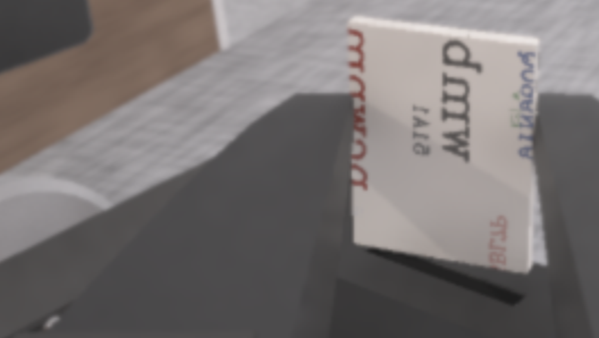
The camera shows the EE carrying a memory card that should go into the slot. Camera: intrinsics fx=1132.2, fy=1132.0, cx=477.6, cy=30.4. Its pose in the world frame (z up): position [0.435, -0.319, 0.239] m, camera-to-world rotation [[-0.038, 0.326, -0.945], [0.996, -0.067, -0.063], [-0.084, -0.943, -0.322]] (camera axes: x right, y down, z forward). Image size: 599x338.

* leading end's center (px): x=441, y=255
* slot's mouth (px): x=441, y=271
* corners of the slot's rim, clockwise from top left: x=364, y=249, x=376, y=240, x=525, y=294, x=514, y=305
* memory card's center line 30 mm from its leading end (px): x=441, y=44
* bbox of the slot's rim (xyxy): [364, 240, 525, 305]
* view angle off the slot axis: 57°
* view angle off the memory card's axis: 58°
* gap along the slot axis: 0.0025 m
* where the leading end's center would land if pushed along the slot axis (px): x=442, y=271

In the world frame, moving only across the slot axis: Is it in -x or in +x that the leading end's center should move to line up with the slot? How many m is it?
+x, 0.0001 m

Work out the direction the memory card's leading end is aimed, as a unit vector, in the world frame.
[-0.04, -0.10, -0.99]

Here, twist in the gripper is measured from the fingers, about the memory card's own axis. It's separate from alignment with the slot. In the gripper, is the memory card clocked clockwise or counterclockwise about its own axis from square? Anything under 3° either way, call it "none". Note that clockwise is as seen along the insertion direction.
clockwise

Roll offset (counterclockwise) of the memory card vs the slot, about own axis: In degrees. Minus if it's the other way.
+18

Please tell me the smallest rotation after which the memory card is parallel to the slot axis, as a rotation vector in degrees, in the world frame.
[3, 0, 0]

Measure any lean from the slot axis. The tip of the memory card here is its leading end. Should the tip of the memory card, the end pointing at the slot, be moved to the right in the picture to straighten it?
Yes

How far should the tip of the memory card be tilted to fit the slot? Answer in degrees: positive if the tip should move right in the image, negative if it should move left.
+3°
